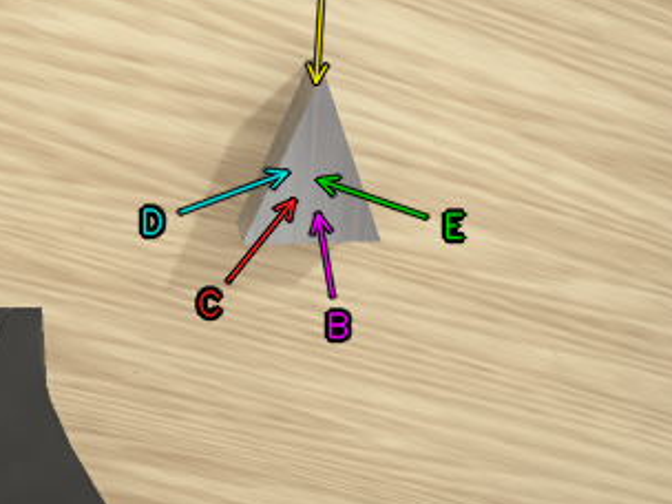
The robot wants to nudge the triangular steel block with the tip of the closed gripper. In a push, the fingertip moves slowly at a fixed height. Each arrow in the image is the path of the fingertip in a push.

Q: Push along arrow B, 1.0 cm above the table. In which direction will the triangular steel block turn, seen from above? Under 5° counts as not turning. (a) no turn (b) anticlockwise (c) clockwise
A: a
